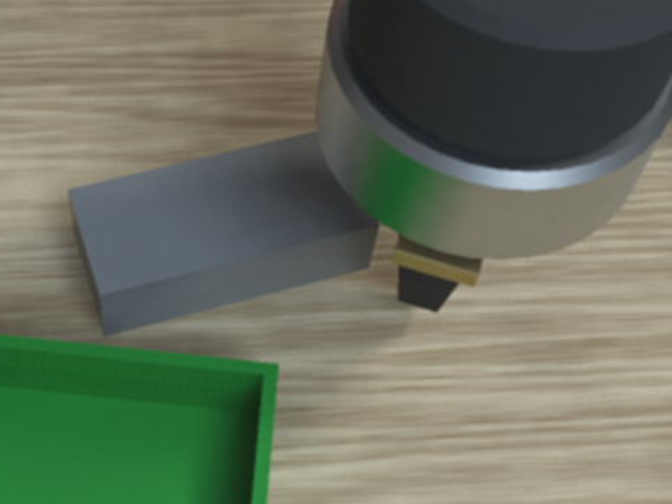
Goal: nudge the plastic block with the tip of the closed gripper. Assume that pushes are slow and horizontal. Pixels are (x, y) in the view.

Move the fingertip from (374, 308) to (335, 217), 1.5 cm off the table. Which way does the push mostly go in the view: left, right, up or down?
up

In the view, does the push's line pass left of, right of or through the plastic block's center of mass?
Right of it

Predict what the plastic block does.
It slides, and turns counterclockwise by about 20° (seen from above).
